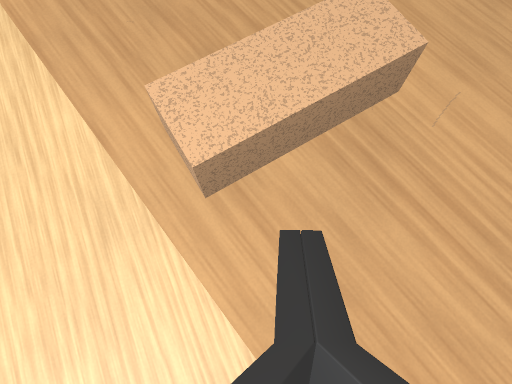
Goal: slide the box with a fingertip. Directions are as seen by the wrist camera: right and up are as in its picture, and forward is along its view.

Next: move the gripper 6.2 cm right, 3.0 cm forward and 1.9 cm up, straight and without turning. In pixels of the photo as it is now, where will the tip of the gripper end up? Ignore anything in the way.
(469, 186)

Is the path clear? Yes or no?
No
